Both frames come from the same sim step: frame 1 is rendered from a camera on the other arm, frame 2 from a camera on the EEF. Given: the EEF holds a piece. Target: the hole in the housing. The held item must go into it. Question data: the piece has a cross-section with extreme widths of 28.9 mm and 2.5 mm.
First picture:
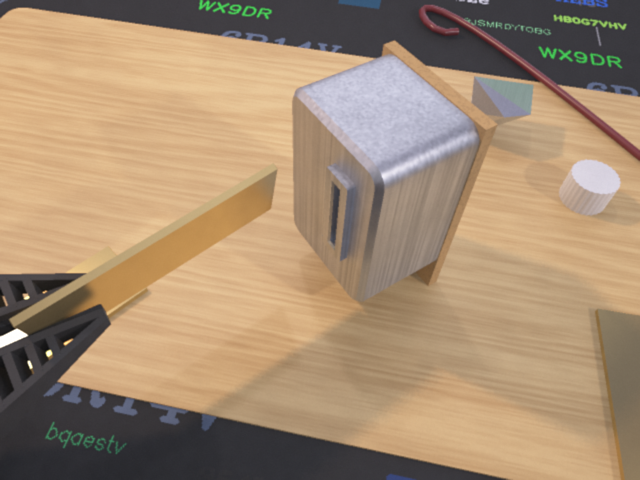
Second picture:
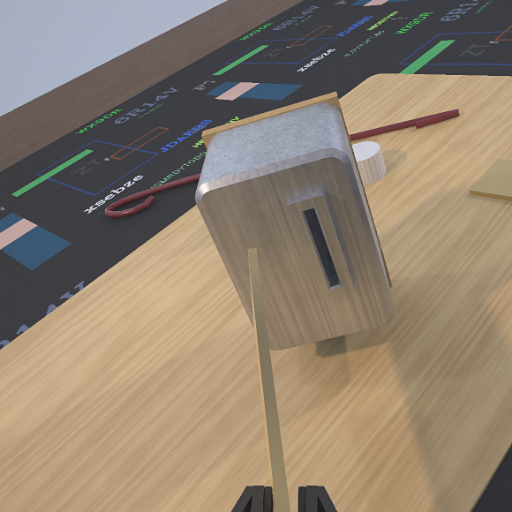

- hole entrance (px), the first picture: (333, 217)
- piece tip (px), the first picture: (272, 187)
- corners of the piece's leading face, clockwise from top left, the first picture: (273, 162), (278, 168), (271, 208), (267, 203)
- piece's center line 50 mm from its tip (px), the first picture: (139, 268)
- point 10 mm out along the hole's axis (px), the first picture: (307, 230)
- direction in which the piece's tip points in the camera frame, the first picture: [0.78, -0.53, 0.35]
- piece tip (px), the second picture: (254, 287)
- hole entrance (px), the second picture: (322, 250)
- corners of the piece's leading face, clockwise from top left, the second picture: (247, 248), (256, 247), (261, 323), (253, 324)
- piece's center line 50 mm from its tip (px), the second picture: (272, 435)
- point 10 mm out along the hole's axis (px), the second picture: (324, 270)
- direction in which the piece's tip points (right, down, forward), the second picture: [-0.13, -0.51, 0.85]
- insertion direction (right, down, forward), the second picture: [-0.01, -0.49, 0.87]
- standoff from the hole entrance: 10.5 mm
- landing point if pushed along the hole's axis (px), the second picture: (256, 265)
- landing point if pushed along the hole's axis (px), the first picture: (299, 175)

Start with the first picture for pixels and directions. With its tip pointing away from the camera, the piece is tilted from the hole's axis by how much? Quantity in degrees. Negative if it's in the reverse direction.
1

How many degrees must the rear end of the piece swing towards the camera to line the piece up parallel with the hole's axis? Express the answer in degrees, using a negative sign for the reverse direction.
-1

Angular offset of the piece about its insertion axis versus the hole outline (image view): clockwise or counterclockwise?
clockwise

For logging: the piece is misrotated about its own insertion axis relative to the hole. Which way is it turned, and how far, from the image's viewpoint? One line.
clockwise 16 degrees

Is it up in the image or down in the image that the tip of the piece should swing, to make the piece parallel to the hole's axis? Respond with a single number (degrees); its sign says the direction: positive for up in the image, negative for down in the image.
-7

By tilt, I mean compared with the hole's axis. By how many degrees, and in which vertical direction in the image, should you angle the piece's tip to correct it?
7° down

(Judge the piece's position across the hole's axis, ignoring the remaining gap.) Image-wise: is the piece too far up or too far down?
Too far up

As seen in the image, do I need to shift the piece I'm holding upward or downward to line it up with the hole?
downward

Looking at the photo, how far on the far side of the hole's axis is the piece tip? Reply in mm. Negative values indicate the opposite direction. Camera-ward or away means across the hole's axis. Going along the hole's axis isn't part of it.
11.8

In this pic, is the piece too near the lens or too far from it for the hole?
Too far

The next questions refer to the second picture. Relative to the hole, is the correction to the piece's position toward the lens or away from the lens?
Toward the lens
